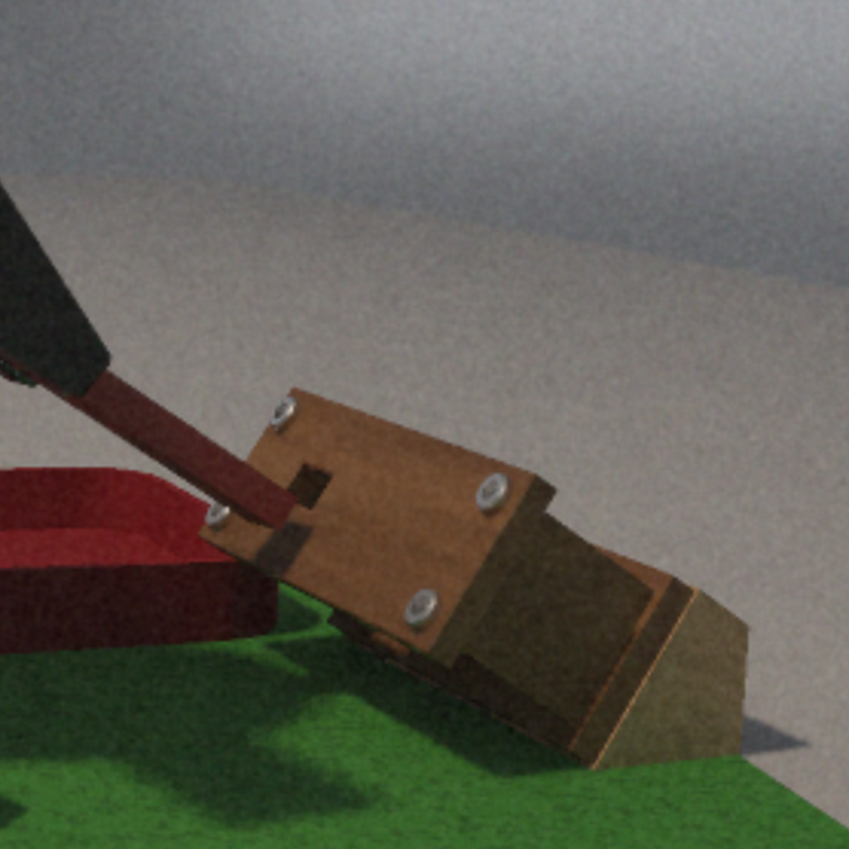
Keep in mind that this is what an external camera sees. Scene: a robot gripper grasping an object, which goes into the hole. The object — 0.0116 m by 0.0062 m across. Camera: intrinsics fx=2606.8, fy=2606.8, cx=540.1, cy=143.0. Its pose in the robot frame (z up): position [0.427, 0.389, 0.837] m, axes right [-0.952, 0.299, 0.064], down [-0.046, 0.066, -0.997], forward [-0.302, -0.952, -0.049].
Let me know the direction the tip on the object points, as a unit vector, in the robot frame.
[-0.82, -0.20, -0.53]
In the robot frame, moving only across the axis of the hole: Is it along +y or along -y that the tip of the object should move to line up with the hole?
-y
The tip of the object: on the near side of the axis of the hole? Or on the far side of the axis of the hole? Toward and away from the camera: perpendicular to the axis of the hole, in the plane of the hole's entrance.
Near side
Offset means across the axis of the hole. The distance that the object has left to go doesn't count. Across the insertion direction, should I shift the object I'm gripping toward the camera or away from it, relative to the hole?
I should shift it away from the camera.
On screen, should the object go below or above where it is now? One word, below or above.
above
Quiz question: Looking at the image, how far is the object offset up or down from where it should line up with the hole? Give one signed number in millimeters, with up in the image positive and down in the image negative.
-6.5 mm
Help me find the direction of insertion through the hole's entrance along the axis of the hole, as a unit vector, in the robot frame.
[-0.82, -0.20, -0.54]
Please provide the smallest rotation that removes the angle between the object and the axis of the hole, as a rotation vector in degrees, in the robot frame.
[0, -1, 0]
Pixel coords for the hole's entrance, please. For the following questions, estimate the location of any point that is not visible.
[305, 485]
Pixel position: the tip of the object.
[272, 510]
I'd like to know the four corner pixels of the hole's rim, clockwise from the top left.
[301, 461], [332, 474], [310, 509], [279, 495]
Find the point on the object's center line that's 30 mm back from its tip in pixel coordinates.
[136, 419]
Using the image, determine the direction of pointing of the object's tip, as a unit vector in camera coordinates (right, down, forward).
[0.69, 0.56, 0.46]
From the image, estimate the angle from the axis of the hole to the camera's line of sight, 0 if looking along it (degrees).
62 deg
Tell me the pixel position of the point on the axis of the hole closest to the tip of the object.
[281, 468]
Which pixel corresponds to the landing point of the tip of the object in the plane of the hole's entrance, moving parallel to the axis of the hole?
[297, 527]
